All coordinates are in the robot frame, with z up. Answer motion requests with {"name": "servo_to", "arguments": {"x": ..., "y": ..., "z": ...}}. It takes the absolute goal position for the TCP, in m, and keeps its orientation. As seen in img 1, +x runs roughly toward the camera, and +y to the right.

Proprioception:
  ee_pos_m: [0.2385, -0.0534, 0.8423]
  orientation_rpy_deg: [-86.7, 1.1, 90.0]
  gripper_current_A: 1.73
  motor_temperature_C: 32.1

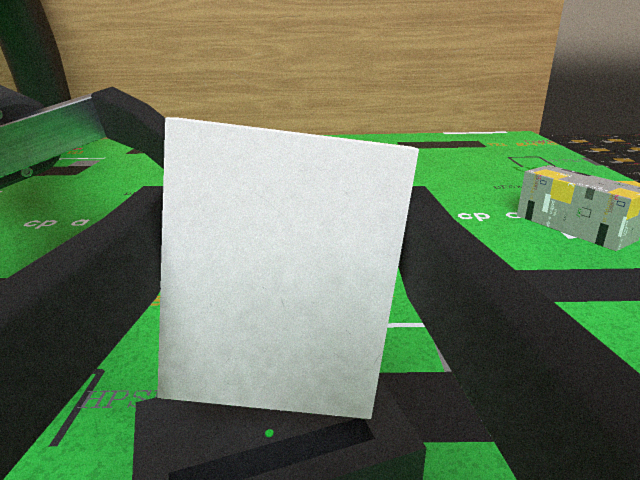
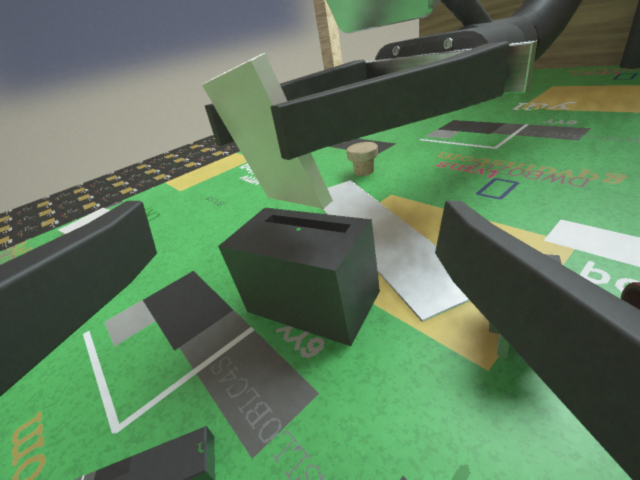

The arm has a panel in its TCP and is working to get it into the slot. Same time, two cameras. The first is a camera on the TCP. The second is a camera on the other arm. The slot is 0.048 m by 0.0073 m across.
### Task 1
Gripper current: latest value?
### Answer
1.73 A
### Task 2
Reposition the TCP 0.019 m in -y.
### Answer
{"name": "servo_to", "arguments": {"x": 0.2385, "y": -0.0724, "z": 0.8423}}
